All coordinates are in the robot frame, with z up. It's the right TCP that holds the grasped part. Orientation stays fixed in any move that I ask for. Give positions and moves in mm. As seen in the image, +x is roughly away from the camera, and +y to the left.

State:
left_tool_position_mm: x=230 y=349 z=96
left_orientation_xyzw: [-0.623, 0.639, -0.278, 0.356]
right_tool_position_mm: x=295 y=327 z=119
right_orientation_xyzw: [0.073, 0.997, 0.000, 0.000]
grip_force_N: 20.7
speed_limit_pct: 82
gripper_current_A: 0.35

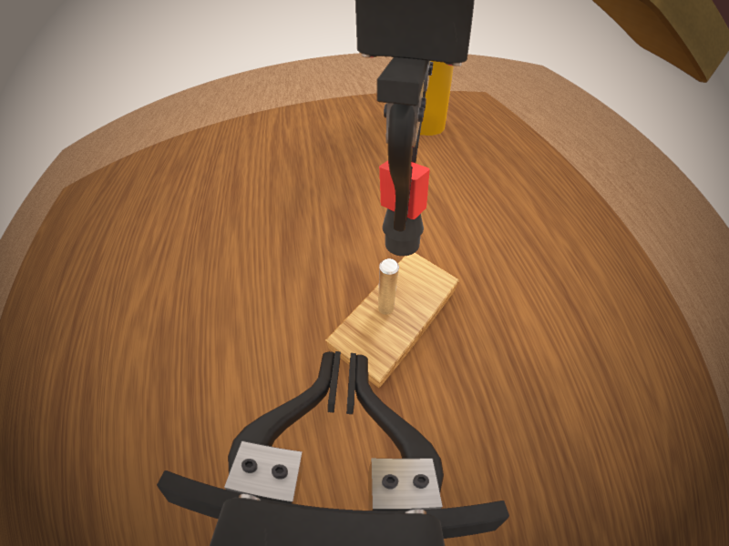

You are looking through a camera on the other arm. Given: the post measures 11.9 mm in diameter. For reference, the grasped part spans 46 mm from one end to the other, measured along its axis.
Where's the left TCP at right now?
x=230 y=349 z=96
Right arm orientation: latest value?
[0.073, 0.997, 0.000, 0.000]
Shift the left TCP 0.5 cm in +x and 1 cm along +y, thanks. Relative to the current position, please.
x=5 y=10 z=0
